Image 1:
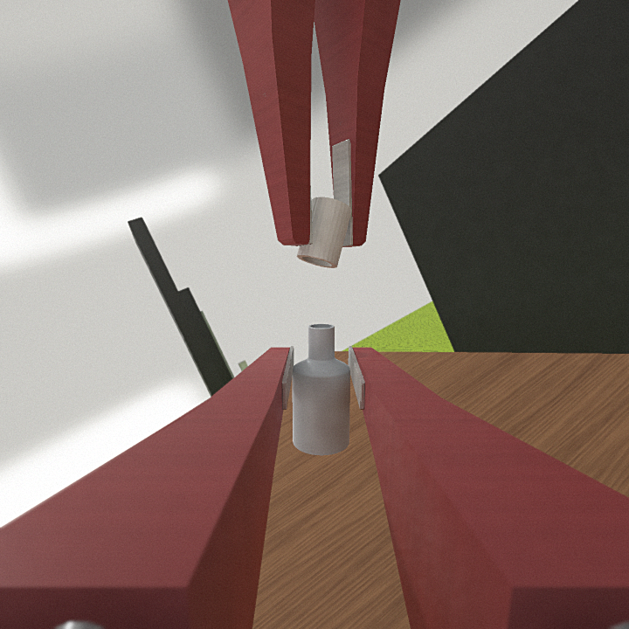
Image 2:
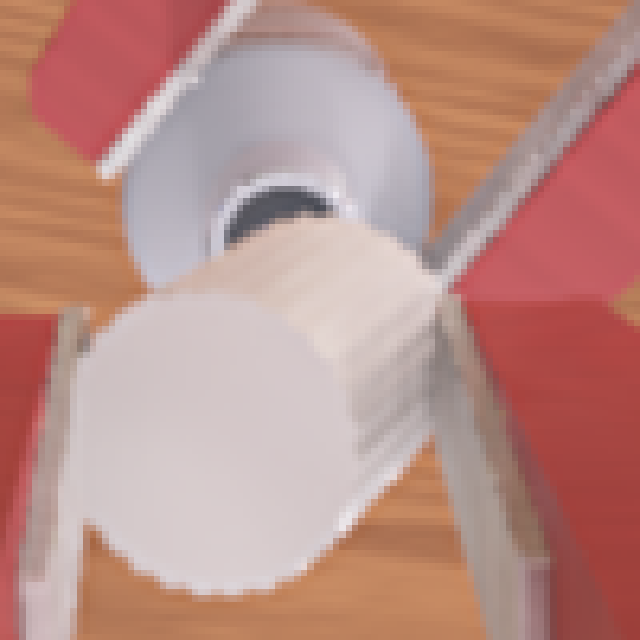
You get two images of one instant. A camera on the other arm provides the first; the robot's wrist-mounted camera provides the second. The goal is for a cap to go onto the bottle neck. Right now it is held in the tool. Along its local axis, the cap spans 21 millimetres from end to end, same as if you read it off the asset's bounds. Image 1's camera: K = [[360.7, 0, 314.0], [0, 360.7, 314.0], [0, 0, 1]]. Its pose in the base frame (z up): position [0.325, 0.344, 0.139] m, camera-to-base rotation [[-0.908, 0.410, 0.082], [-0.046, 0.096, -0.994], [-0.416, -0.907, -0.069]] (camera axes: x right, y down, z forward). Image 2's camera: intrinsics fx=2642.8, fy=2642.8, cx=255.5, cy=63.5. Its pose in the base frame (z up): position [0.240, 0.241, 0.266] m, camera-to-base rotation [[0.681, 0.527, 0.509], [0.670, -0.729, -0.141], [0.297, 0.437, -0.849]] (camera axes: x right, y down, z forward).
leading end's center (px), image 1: (316, 261)
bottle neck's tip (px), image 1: (321, 326)
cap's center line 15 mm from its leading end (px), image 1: (327, 222)
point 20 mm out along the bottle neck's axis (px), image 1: (321, 272)
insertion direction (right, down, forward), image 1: [0.00, 0.99, 0.15]
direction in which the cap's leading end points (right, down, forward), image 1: [-0.25, 0.97, -0.04]
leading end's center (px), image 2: (326, 348)
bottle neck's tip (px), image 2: (285, 246)
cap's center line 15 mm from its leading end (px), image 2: (247, 412)
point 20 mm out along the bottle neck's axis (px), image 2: (296, 316)
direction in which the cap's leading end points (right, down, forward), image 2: [0.30, -0.12, 0.95]
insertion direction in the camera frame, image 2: [-0.02, -0.14, 0.99]
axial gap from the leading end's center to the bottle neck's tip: 24.1 mm
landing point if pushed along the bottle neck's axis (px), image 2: (308, 259)
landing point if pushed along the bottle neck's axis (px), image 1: (316, 326)
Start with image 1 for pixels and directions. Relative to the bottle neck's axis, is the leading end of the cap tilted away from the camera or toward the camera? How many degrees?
11.6 degrees toward
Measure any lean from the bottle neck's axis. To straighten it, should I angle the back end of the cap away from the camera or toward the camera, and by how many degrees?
Toward the camera, 11.6 degrees
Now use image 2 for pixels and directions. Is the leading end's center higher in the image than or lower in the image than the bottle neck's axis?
lower
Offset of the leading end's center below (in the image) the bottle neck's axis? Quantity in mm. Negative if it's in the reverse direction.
0.9
